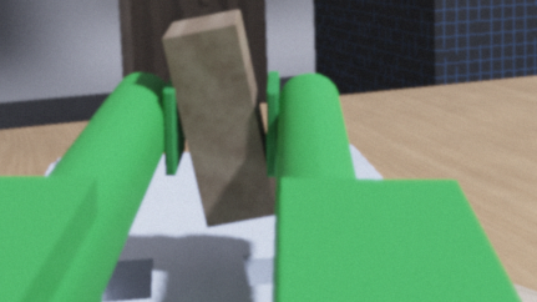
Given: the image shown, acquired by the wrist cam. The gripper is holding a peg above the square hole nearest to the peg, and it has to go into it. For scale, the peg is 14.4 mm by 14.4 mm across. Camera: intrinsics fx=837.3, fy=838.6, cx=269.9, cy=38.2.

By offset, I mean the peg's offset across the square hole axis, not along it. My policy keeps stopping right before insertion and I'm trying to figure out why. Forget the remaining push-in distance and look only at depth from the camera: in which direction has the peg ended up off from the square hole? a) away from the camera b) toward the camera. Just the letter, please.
a
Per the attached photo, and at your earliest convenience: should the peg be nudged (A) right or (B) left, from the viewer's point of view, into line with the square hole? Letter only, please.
A
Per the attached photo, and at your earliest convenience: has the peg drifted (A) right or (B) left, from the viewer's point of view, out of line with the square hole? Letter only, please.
B
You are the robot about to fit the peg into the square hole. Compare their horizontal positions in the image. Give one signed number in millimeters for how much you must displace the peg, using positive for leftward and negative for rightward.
-7.9 mm
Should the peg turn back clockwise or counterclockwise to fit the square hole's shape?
counterclockwise
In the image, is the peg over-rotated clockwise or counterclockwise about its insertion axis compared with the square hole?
clockwise
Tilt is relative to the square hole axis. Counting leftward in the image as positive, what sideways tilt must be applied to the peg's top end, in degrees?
-10°
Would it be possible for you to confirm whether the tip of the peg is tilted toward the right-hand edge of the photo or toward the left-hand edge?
It is tilted toward the right-hand edge.
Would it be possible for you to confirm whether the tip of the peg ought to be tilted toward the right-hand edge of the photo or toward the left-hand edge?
It ought to be tilted toward the left-hand edge.
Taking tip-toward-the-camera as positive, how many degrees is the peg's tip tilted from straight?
-5 degrees
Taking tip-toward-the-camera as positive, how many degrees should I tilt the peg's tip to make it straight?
5 degrees
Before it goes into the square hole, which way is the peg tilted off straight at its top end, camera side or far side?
Camera side
